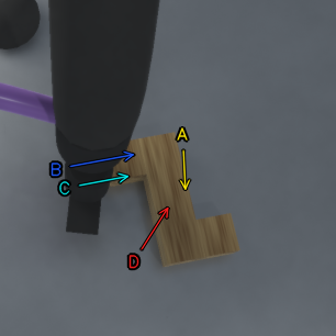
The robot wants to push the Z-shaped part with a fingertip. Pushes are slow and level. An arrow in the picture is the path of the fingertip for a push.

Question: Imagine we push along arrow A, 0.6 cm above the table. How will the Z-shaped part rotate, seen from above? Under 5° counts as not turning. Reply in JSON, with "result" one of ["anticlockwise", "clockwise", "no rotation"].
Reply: {"result": "no rotation"}
